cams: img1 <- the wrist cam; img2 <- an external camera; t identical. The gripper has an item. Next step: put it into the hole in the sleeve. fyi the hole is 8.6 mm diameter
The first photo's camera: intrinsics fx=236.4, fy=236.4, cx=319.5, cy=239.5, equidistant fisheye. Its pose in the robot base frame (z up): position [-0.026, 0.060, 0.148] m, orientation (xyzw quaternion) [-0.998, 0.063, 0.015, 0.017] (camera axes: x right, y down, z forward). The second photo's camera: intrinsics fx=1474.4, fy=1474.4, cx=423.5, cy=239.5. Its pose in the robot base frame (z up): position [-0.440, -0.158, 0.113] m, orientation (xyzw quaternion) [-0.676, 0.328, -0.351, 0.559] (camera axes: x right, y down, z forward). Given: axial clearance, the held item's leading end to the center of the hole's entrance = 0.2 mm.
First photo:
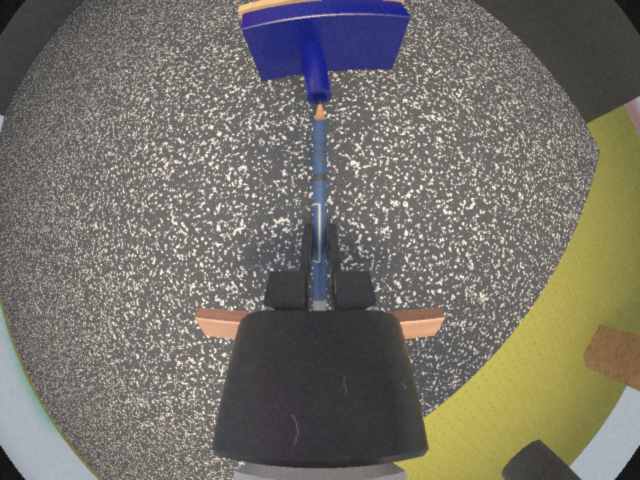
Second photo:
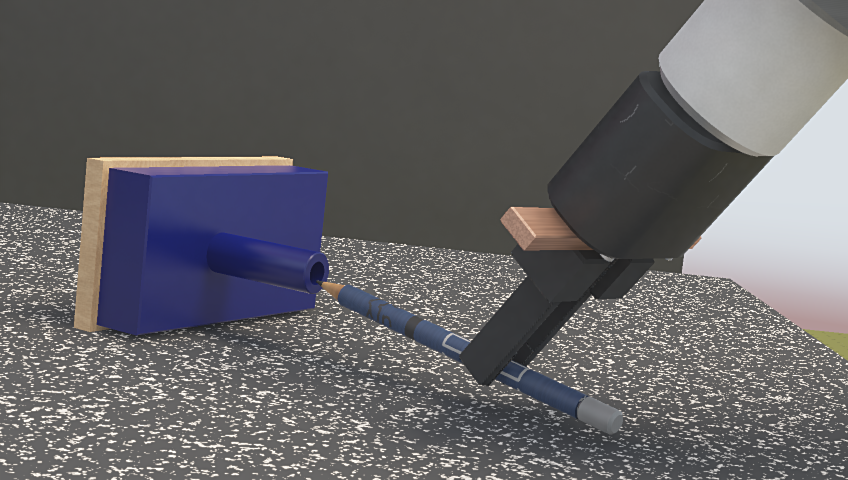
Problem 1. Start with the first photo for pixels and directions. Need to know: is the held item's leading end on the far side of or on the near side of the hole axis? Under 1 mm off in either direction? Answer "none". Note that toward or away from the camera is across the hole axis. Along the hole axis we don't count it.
far side
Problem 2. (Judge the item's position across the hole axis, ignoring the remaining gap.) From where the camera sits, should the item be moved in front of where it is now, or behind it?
in front
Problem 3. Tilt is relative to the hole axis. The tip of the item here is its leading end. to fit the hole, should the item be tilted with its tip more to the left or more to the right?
left
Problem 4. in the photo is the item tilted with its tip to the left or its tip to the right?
right
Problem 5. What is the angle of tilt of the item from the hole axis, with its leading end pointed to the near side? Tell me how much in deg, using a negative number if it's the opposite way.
+8
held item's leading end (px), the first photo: (320, 100)
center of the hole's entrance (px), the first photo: (319, 97)
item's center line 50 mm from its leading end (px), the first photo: (320, 180)
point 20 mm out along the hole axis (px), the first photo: (324, 124)
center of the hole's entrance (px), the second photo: (317, 273)
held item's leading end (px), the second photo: (316, 281)
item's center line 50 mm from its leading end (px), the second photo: (419, 330)
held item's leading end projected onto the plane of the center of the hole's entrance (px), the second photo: (316, 281)
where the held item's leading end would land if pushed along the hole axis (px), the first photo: (319, 99)
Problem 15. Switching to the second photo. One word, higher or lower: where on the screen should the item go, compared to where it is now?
higher
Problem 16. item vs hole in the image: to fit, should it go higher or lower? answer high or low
high
